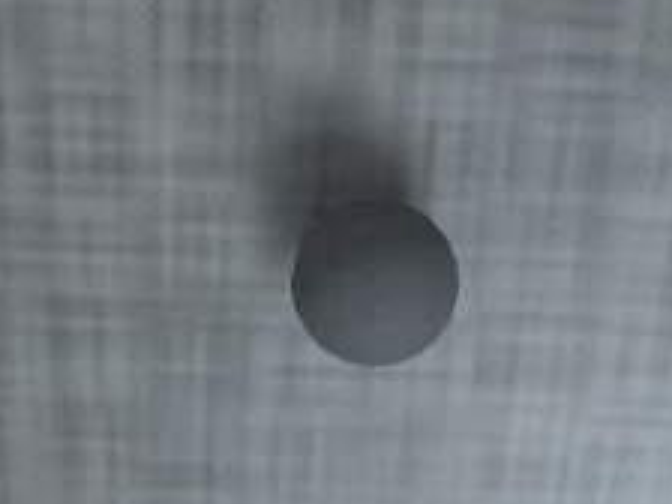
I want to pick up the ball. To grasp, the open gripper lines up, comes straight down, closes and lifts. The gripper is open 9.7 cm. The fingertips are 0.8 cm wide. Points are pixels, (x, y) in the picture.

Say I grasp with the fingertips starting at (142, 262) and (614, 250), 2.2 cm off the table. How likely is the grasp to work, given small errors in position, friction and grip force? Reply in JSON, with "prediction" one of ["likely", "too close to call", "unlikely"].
{"prediction": "too close to call"}
